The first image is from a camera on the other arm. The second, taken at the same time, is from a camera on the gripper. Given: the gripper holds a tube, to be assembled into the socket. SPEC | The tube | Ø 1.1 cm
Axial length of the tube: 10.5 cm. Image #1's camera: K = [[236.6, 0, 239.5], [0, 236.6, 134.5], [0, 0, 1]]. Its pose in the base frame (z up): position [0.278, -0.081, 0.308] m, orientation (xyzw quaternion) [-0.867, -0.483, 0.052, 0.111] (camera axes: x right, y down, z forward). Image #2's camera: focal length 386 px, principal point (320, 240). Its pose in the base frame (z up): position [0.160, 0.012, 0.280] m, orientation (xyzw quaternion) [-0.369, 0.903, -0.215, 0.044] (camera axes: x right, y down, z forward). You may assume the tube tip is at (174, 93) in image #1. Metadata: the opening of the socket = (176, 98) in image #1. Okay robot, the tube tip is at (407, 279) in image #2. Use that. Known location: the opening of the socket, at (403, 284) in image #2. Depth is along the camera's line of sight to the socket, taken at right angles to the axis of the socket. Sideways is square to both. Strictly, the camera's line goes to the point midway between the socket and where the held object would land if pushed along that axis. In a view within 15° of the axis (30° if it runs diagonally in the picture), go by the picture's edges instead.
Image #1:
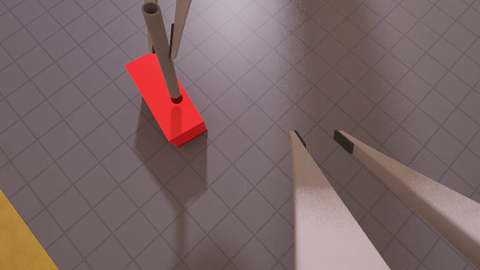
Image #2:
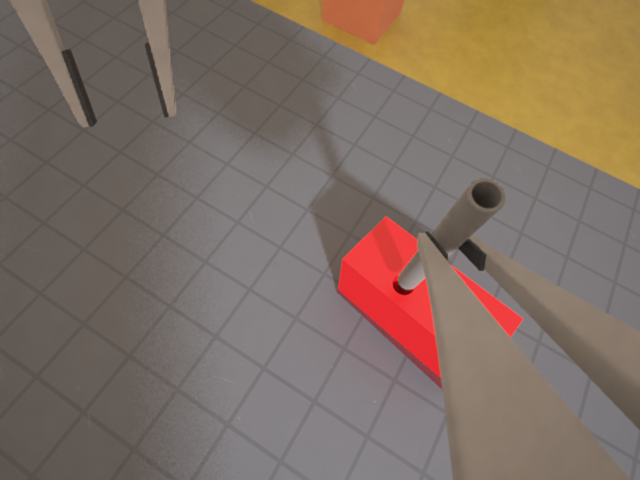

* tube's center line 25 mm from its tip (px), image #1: (171, 80)
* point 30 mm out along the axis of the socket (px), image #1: (170, 88)
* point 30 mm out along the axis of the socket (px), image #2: (415, 262)
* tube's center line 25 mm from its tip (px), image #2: (418, 267)
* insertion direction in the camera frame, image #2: [-0.01, 0.48, 0.88]
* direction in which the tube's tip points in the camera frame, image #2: [0.00, 0.33, 0.95]
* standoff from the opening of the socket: 11.0 mm
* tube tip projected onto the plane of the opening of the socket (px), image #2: (403, 287)
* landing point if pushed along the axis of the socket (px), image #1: (177, 96)

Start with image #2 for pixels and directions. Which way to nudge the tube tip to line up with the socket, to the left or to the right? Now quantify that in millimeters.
0.8 mm left

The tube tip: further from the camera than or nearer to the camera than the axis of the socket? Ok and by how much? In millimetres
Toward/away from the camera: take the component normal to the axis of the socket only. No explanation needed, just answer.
1.3 mm nearer

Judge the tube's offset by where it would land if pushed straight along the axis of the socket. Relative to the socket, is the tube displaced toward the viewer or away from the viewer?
Toward the viewer

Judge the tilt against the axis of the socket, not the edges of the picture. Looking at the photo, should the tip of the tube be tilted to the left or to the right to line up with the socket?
To the right.

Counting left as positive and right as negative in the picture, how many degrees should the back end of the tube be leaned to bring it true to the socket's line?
4°

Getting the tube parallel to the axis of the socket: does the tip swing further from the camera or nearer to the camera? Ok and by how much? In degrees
9° nearer
